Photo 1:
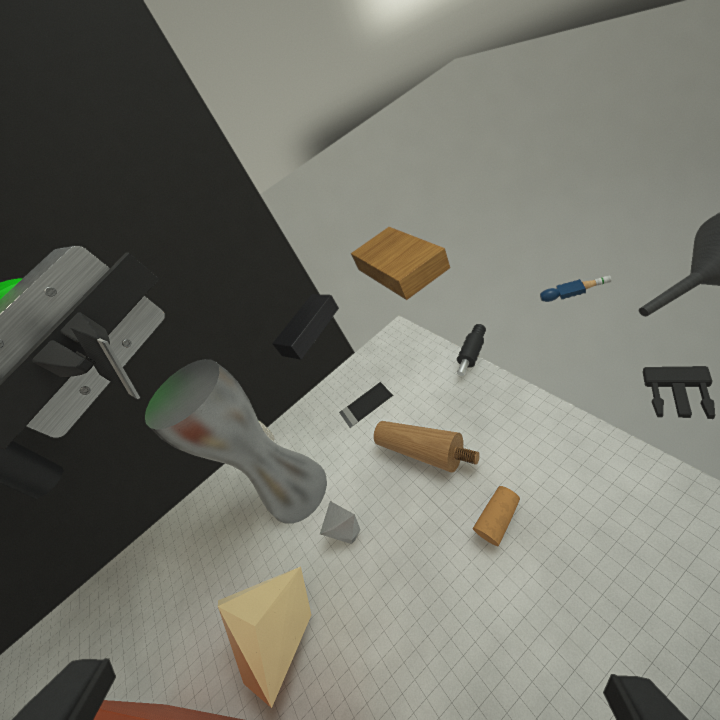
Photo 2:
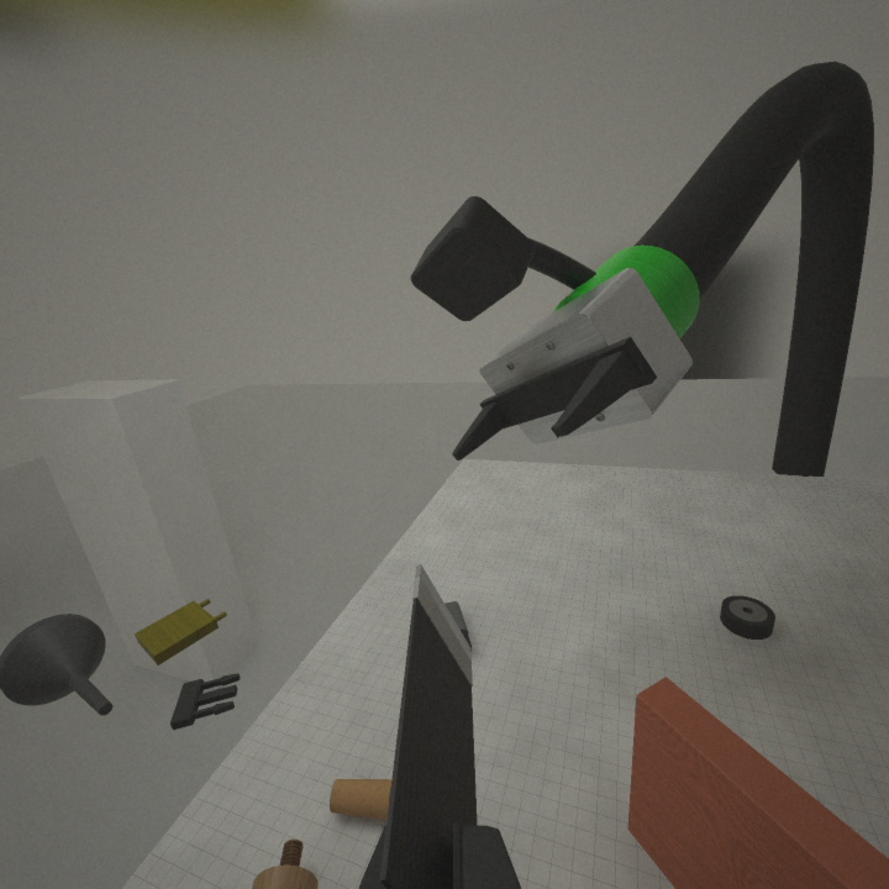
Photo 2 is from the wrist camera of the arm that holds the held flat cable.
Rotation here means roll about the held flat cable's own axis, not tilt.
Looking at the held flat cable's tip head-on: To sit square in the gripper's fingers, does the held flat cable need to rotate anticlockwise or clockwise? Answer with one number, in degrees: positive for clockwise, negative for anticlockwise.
-26.3

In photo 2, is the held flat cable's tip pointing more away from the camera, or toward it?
away

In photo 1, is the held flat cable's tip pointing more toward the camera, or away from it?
toward

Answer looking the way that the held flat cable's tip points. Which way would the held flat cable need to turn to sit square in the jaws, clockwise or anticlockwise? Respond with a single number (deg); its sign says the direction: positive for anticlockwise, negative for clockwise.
-26.3
